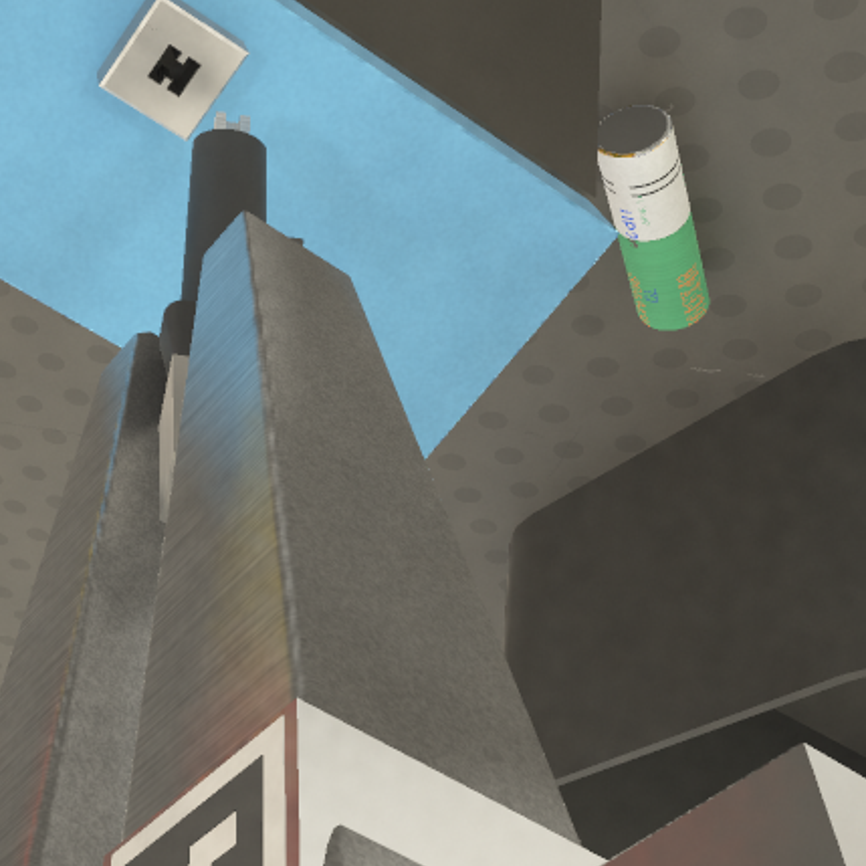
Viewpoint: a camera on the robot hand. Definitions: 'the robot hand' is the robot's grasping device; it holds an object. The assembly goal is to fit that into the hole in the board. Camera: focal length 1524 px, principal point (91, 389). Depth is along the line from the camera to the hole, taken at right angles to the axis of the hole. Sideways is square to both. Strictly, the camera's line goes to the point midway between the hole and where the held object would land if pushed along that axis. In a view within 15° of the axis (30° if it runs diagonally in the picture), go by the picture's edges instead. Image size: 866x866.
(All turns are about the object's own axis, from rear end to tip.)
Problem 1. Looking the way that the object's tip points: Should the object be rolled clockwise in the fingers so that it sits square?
yes
